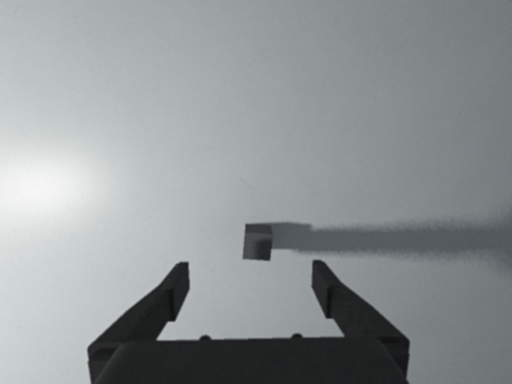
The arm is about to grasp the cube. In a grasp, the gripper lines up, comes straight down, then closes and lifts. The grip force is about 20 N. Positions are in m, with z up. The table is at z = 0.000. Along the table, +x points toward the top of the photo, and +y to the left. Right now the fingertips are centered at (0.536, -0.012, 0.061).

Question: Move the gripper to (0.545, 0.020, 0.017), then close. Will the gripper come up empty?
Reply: Yes

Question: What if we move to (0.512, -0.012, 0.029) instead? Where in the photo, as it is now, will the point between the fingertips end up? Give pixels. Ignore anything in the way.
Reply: (251, 281)

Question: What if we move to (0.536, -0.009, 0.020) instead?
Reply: (247, 250)

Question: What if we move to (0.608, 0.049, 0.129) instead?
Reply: (78, 191)
